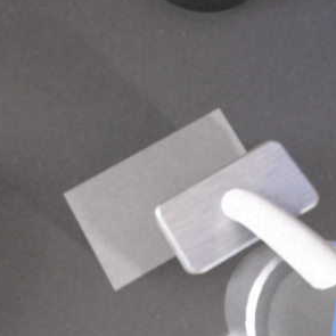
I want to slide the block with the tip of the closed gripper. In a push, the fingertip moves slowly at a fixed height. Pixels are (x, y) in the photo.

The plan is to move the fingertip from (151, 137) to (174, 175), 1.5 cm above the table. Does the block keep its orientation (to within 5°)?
No.
